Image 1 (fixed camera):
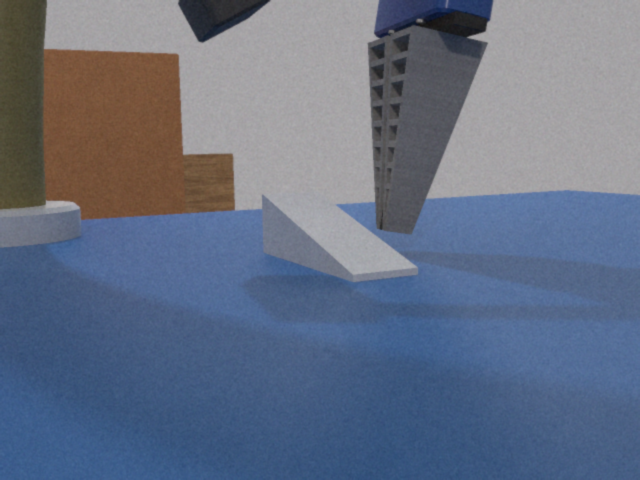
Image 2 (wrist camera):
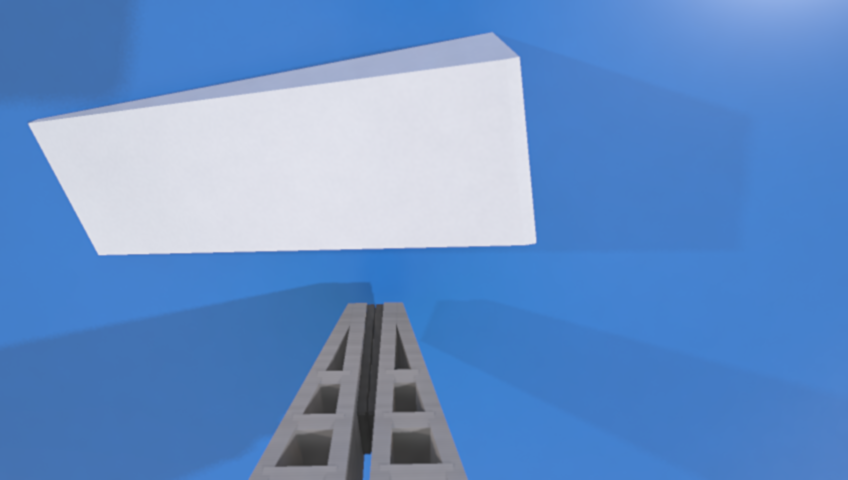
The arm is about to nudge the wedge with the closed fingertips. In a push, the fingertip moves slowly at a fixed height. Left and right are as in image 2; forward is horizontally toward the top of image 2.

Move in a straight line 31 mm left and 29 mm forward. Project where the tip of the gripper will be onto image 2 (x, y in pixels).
[220, 211]

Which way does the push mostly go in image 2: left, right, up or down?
left

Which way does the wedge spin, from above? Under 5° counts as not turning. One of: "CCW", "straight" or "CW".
CW

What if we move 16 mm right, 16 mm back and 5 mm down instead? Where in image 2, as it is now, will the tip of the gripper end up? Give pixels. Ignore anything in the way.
[446, 364]
